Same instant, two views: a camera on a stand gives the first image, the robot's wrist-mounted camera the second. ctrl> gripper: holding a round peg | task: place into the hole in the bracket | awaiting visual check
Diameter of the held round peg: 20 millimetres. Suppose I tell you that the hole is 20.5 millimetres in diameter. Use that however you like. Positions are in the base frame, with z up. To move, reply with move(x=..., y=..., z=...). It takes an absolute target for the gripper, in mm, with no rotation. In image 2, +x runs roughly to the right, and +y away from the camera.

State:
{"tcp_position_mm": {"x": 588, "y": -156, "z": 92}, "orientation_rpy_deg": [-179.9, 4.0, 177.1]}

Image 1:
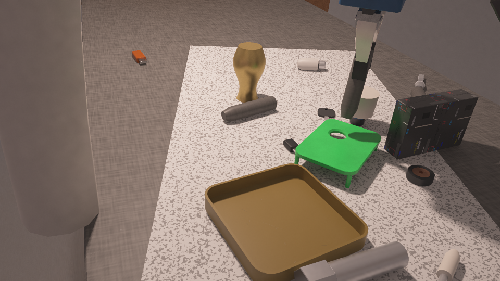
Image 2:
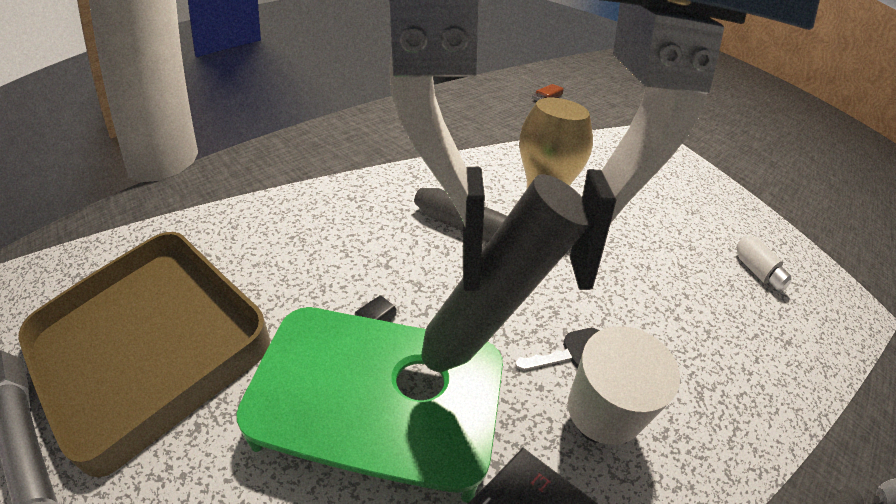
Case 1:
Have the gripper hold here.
move(x=588, y=-156, z=92)
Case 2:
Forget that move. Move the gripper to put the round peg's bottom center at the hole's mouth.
move(x=583, y=-151, z=72)
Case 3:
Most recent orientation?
[-179.9, 4.0, 177.1]
